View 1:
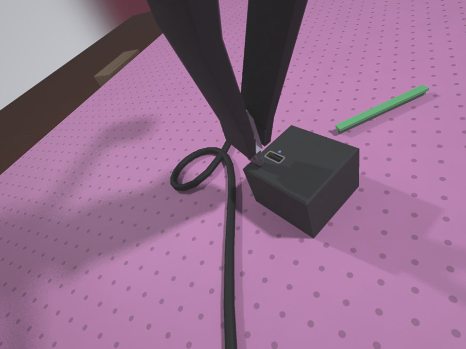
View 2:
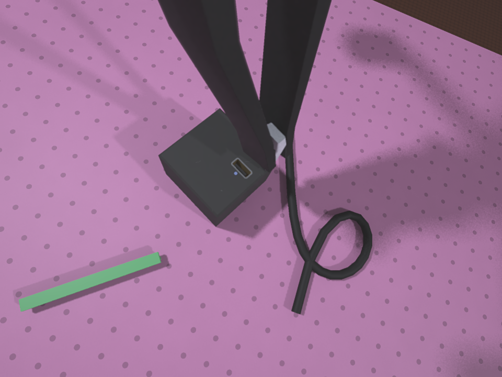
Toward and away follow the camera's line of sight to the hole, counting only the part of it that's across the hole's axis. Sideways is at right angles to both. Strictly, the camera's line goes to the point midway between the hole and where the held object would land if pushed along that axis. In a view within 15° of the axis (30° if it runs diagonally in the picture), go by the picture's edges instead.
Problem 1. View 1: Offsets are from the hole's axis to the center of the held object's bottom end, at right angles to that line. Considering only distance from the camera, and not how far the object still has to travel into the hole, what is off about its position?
It is too close to the camera

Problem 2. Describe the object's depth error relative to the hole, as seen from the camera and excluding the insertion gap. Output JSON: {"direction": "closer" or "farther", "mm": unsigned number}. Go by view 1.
{"direction": "closer", "mm": 1.6}

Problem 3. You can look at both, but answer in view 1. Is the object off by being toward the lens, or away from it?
Toward the lens, 1.6 mm.

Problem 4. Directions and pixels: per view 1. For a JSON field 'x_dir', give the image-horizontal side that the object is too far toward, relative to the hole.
left

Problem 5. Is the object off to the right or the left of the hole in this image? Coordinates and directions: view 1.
The left

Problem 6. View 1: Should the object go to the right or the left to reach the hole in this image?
The right
